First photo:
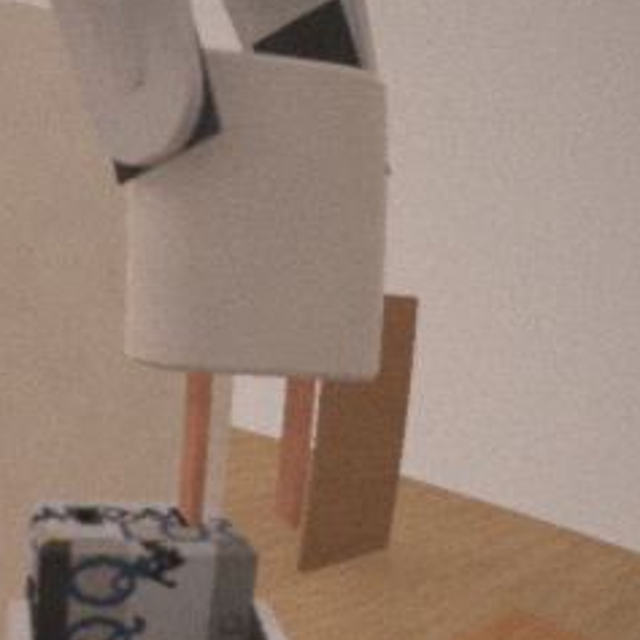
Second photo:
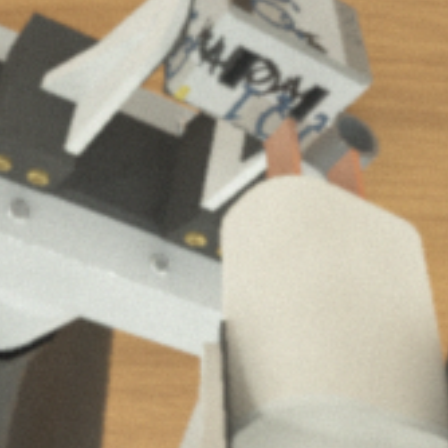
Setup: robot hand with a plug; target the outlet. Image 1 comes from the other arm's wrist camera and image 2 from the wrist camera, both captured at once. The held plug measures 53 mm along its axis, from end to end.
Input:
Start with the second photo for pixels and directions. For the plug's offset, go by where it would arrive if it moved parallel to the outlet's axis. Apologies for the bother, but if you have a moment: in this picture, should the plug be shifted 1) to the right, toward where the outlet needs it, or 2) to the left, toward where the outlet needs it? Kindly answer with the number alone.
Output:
2
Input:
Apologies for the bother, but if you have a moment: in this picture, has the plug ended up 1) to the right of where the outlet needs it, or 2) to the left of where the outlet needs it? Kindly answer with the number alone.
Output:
1
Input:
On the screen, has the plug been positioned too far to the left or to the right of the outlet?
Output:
It has been positioned too far to the right.
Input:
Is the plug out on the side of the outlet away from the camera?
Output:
Yes
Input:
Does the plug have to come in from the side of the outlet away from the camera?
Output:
Yes
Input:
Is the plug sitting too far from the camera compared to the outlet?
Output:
Yes
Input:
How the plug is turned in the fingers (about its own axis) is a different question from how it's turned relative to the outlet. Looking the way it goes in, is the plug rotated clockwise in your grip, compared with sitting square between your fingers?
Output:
Yes
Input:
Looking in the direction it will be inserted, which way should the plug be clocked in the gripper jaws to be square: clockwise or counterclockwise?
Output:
Counterclockwise
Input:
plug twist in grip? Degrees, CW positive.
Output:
+31°
